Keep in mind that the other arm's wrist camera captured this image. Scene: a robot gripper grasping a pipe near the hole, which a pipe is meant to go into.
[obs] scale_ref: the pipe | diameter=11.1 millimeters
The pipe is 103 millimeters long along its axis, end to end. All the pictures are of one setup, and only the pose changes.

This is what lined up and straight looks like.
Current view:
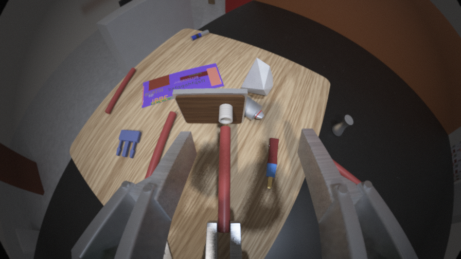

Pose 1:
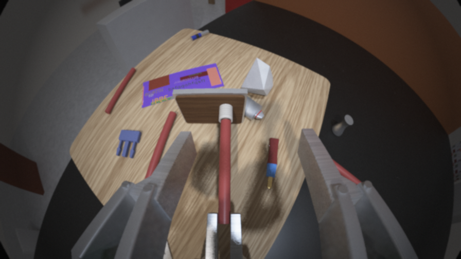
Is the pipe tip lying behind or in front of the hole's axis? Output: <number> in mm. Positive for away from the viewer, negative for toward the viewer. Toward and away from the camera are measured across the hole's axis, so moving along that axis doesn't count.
0.2

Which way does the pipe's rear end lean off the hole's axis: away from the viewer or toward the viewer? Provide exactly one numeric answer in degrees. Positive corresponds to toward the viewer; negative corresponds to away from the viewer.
0

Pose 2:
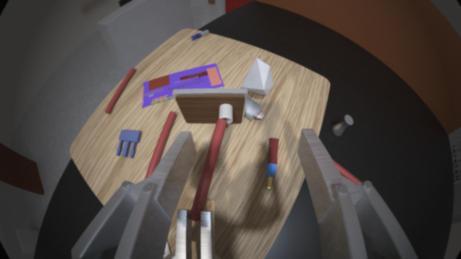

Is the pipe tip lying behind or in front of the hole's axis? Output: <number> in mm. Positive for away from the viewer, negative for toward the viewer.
-1.2

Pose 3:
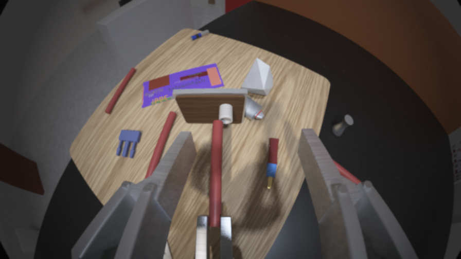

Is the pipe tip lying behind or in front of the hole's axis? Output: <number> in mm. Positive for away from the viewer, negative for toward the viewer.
-1.7

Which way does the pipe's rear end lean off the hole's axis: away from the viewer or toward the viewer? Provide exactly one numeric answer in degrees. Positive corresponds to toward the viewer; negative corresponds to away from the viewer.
0
